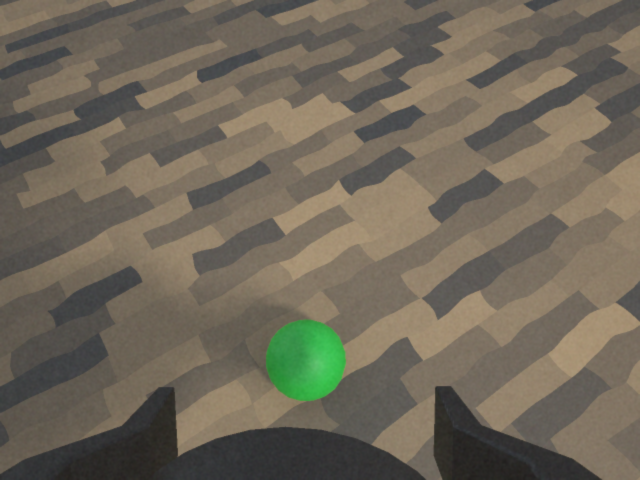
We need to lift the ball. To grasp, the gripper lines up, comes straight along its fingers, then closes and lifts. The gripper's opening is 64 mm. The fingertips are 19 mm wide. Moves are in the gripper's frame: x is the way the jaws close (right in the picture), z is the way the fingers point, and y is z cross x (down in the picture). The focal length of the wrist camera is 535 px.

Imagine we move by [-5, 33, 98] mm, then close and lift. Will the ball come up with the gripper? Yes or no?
Yes

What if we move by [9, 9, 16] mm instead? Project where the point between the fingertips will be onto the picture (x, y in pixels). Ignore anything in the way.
[338, 424]

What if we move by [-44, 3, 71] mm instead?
[197, 340]

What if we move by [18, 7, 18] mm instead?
[371, 413]
